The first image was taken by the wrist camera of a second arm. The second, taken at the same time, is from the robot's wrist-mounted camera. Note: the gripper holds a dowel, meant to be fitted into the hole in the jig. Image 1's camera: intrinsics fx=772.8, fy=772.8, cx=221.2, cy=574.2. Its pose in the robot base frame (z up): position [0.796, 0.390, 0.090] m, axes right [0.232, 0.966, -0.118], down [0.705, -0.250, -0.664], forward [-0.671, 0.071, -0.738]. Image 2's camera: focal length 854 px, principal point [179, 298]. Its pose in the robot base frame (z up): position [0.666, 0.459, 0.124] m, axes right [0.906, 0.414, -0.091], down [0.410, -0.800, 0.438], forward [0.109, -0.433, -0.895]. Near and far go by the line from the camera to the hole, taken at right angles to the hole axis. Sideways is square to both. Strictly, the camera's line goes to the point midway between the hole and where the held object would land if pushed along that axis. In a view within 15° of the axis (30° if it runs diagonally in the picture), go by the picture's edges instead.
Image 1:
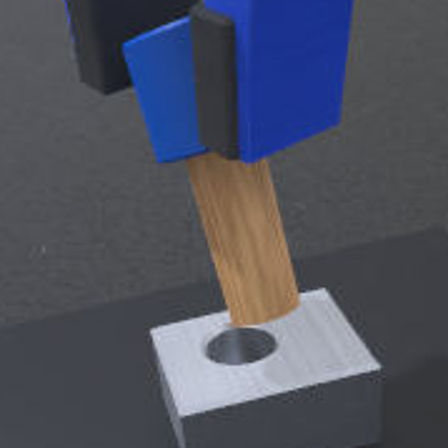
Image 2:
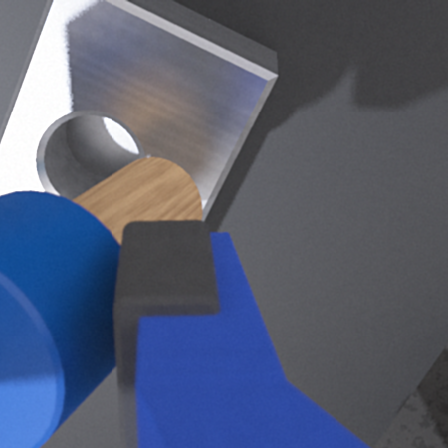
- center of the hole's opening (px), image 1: [240, 342]
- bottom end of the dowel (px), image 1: [265, 312]
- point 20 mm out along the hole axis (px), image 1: [229, 244]
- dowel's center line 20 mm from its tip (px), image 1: [235, 195]
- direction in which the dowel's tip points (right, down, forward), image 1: [0.29, 0.80, 0.53]
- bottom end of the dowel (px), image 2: [157, 204]
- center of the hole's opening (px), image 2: [90, 166]
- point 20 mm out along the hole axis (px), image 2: [61, 214]
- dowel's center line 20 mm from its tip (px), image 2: [86, 259]
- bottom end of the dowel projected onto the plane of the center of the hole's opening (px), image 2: [166, 178]
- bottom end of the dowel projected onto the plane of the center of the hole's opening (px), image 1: [270, 365]
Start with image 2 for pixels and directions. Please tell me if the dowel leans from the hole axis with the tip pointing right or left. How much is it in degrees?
16 degrees right
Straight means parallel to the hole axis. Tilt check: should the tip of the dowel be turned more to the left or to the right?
left
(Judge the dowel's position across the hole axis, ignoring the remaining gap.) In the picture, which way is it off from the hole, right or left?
right
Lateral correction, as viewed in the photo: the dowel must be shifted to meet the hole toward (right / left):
Left
